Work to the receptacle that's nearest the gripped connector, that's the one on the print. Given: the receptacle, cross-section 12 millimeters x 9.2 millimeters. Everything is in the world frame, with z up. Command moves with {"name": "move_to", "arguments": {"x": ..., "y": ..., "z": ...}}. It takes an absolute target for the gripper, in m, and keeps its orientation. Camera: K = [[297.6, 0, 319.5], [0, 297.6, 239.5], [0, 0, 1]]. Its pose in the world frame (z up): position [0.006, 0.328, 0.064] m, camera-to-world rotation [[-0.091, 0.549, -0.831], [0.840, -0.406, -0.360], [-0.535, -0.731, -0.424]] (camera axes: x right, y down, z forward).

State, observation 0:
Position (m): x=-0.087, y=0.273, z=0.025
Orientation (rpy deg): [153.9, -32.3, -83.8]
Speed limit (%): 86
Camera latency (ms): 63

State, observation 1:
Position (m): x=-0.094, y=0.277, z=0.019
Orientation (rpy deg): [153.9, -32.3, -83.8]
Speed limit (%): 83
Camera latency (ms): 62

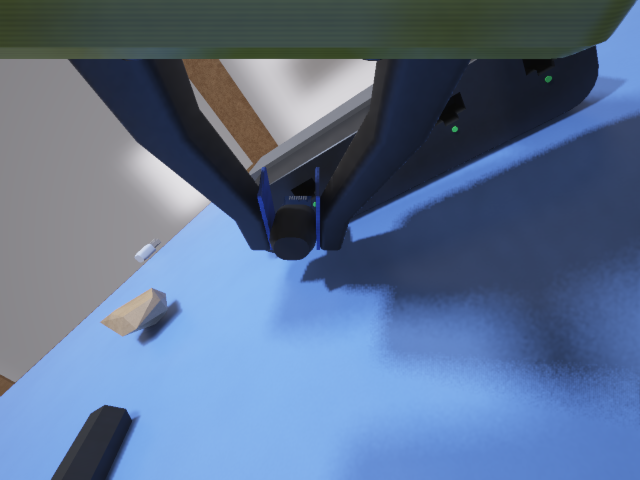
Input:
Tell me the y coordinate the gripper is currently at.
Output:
0.277 m
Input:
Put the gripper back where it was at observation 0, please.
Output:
{"name": "move_to", "arguments": {"x": -0.087, "y": 0.273, "z": 0.025}}
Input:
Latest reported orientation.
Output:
[153.9, -32.3, -83.8]
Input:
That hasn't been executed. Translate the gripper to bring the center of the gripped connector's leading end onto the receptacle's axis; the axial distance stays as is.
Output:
{"name": "move_to", "arguments": {"x": -0.094, "y": 0.280, "z": 0.020}}
